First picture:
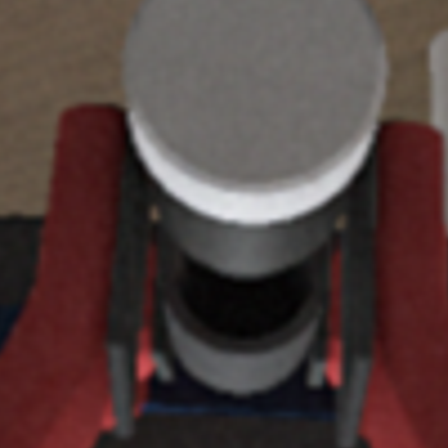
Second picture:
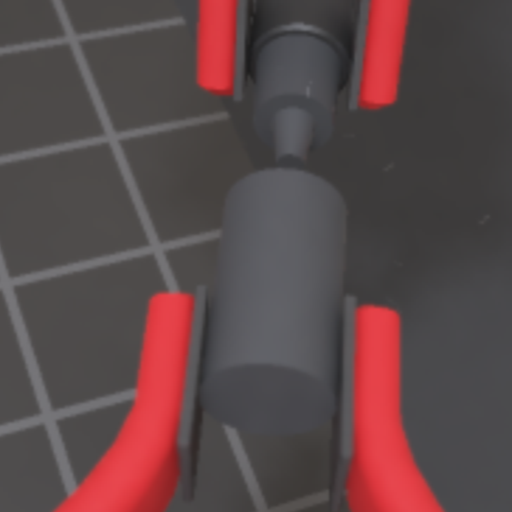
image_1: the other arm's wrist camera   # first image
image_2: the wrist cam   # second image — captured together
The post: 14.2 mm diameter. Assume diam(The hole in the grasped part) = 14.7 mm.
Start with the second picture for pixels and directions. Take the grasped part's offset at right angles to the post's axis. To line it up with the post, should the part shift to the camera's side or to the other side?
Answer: the other side
